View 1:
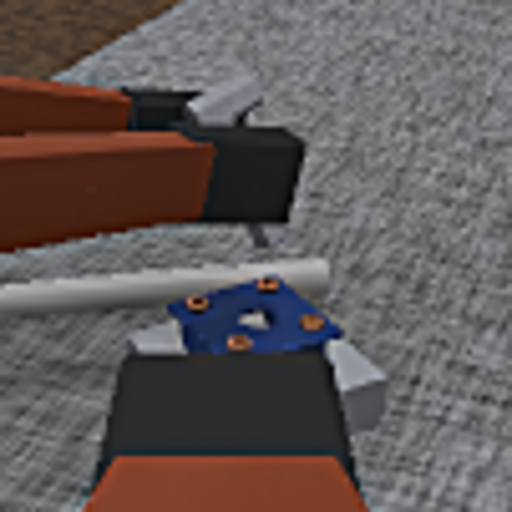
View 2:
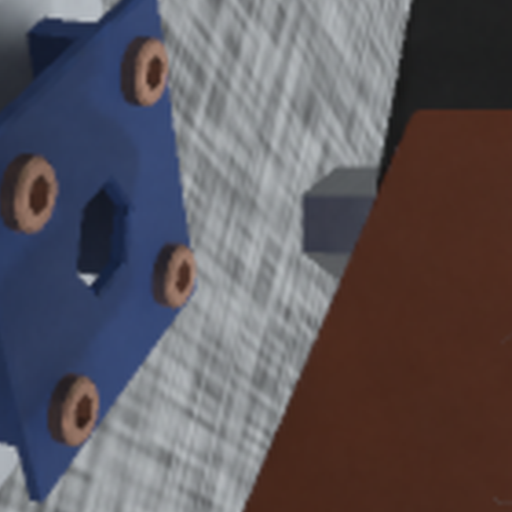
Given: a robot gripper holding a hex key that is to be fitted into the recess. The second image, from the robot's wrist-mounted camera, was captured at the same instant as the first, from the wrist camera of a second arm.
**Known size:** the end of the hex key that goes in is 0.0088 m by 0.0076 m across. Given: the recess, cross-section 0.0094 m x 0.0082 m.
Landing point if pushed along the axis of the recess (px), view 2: (126, 191)
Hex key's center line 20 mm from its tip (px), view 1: (235, 164)

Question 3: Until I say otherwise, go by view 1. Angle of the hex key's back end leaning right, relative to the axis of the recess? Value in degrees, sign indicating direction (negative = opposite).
-25

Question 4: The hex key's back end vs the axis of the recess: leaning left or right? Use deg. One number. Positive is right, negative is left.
-25

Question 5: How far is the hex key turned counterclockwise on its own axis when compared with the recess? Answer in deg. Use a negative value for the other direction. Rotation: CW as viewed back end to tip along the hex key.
0
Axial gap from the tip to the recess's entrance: 18.1 mm
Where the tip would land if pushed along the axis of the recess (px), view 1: (270, 309)
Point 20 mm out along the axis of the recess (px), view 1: (259, 241)
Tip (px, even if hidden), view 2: (331, 222)
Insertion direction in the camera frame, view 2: [-0.97, -0.12, 0.19]
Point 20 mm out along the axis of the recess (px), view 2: (336, 276)
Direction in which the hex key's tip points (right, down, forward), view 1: [0.41, 0.76, 0.51]
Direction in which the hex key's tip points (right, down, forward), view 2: [-0.81, 0.03, 0.59]
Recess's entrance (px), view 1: (258, 316)

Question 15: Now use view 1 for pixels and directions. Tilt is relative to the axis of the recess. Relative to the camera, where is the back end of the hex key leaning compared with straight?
Away from the camera

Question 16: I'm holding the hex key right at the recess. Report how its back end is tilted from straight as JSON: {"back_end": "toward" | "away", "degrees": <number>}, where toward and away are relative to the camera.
{"back_end": "away", "degrees": 8}
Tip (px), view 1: (272, 241)
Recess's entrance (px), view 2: (105, 238)

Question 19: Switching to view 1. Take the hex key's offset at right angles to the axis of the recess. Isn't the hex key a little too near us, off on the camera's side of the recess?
No

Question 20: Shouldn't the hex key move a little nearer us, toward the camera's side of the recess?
Yes

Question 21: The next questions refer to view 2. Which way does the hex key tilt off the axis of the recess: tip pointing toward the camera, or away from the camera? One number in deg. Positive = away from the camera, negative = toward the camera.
26

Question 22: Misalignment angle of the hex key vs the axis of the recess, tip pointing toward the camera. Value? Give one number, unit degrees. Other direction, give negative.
-26

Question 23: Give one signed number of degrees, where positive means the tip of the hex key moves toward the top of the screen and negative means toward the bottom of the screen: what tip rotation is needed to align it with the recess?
5

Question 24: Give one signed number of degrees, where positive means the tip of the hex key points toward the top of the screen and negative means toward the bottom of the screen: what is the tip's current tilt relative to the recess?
-5
